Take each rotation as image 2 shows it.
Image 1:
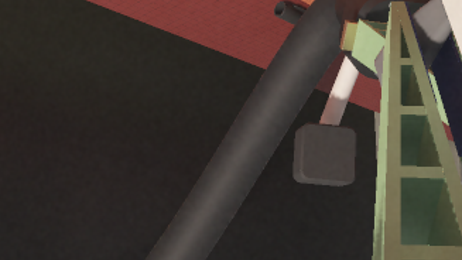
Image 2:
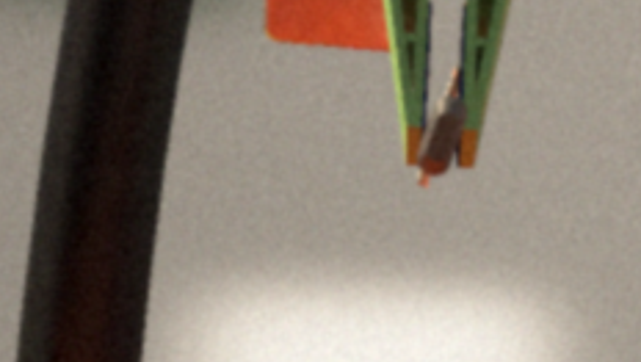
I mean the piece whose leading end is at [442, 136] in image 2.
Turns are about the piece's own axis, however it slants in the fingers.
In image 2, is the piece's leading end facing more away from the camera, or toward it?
toward

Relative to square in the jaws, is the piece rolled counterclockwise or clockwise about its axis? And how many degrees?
clockwise, 16°
